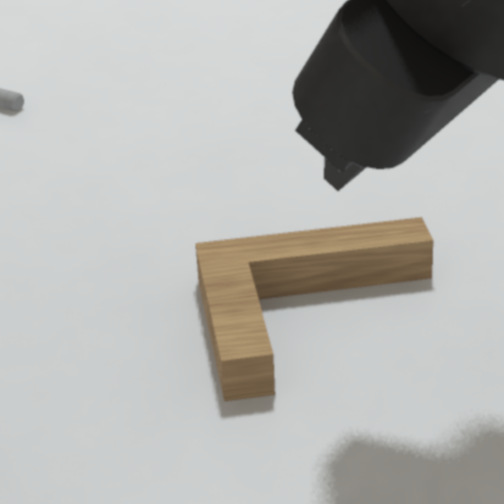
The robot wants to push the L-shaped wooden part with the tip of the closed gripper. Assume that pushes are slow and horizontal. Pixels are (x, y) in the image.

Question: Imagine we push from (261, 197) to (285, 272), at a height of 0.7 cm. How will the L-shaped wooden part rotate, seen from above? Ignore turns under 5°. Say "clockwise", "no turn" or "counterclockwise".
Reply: no turn
